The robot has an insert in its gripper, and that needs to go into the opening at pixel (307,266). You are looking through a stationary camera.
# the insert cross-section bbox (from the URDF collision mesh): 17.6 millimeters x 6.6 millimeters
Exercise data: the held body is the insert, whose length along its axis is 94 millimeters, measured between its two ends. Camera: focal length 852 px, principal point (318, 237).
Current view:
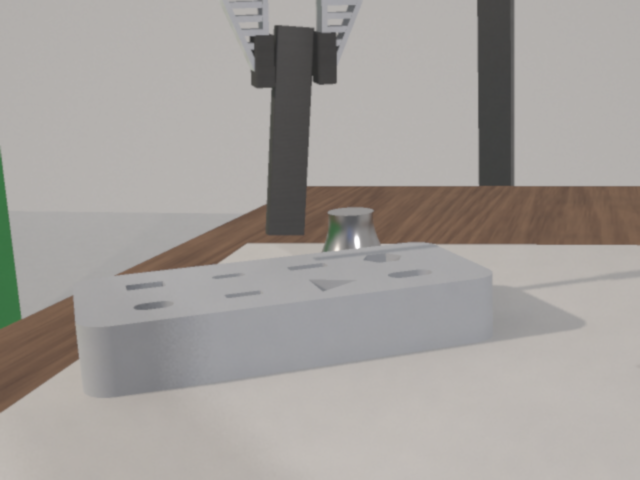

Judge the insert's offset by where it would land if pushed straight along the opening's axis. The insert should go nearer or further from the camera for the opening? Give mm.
Nearer, 11 mm.
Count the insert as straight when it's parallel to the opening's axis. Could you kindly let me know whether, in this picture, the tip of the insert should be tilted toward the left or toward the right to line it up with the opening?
The tip should be tilted toward the right.
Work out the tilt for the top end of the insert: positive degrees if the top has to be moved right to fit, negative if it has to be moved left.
-6°
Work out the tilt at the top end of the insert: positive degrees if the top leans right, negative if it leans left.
+6°
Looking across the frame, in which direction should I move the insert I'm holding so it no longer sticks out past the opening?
To the right.
